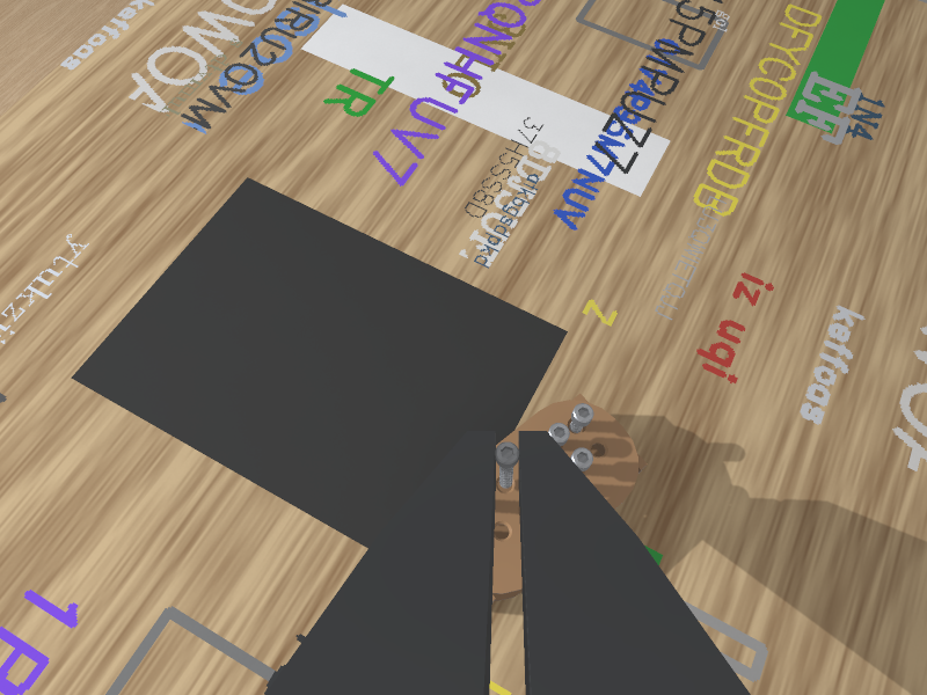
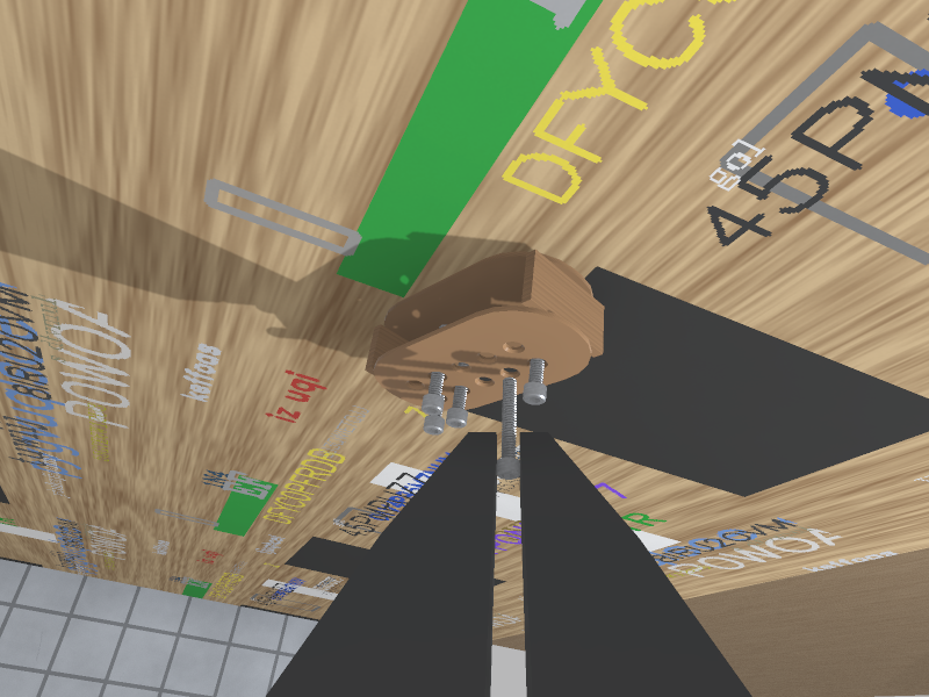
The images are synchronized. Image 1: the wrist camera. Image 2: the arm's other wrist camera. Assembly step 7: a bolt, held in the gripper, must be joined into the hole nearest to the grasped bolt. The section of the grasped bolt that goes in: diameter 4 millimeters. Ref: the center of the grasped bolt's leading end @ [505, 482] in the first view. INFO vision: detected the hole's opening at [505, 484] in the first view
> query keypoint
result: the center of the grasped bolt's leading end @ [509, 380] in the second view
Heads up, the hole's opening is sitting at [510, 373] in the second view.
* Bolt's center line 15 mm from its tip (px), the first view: [506, 467]
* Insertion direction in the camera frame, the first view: [-0.04, 0.43, 0.90]
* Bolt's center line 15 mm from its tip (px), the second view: [508, 428]
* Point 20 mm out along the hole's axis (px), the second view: [503, 437]
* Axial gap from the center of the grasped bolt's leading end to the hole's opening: 0.002 m
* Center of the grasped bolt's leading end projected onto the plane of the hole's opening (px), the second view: [510, 373]
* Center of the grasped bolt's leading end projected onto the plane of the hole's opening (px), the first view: [505, 484]

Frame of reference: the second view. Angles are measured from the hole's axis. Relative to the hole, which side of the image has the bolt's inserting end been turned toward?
Left

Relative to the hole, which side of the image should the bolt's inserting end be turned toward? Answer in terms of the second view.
Right

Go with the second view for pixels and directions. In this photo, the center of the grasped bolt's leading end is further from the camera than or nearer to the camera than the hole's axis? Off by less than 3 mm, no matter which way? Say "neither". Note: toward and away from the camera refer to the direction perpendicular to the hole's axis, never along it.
neither

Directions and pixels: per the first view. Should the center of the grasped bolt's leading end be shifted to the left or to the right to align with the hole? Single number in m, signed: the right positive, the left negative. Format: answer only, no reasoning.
0.000
